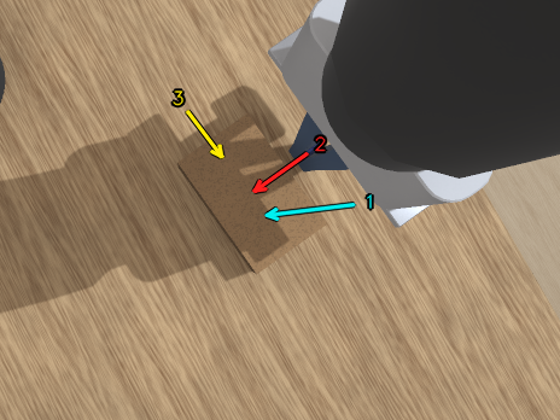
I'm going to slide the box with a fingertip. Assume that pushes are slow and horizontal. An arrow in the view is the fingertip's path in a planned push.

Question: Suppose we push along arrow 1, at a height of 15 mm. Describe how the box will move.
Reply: It slides, and turns clockwise by about 20° (seen from above).
